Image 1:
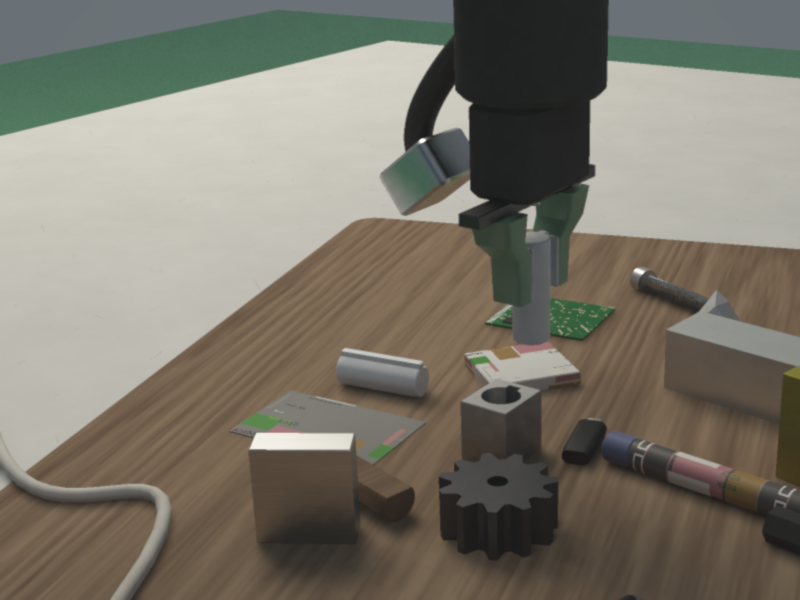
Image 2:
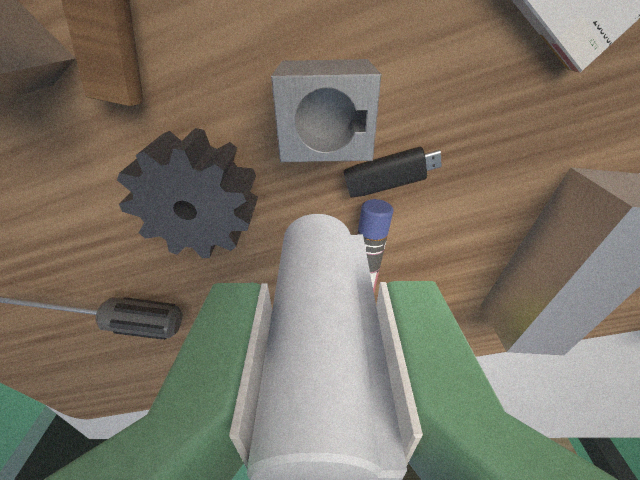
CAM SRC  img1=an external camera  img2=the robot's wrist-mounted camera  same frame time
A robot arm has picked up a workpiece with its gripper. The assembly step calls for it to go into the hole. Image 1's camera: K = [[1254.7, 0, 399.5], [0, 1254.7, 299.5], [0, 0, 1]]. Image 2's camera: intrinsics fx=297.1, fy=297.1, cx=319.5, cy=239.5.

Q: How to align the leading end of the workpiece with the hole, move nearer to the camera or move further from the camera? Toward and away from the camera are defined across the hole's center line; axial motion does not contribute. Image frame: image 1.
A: further
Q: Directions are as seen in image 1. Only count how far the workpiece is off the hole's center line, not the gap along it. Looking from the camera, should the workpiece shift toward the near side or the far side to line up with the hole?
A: Far side
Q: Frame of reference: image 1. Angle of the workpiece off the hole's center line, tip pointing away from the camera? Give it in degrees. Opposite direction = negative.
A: 0.0
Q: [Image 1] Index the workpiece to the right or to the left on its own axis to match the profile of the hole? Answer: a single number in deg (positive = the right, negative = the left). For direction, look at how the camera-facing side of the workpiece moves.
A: 0.0
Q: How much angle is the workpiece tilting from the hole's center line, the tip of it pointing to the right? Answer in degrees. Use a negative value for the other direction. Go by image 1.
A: 0.0
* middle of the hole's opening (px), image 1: [501, 395]
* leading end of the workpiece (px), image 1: [531, 338]
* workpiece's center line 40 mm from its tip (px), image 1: [531, 256]
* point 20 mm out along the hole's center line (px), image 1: [500, 357]
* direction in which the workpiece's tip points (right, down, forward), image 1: [0.04, 0.93, 0.36]
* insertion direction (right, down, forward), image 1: [0.04, 0.93, 0.36]
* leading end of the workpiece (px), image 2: [317, 240]
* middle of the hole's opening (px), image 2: [326, 122]
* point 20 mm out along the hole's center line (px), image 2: [327, 146]
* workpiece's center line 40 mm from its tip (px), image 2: [315, 407]
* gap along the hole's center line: 34.9 mm
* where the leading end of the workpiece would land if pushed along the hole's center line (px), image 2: [318, 178]
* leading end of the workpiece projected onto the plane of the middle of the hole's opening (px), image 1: [531, 407]
